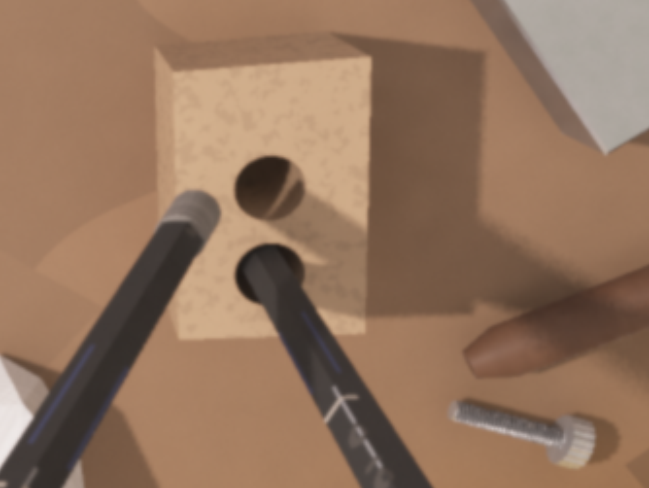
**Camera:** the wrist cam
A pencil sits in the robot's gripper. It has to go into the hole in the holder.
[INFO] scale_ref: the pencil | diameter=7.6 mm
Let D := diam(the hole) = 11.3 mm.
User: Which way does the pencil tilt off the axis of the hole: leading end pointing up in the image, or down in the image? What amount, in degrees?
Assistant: up, 9°

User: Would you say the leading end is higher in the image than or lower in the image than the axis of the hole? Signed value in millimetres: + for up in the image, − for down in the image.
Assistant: +0.5

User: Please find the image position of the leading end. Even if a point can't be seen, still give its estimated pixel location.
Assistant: [197, 209]

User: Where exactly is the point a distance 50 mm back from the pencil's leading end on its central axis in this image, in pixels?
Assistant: [106, 356]

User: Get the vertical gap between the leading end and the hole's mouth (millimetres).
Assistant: 18.4 mm

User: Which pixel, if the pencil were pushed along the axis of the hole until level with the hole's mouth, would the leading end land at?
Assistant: [183, 181]
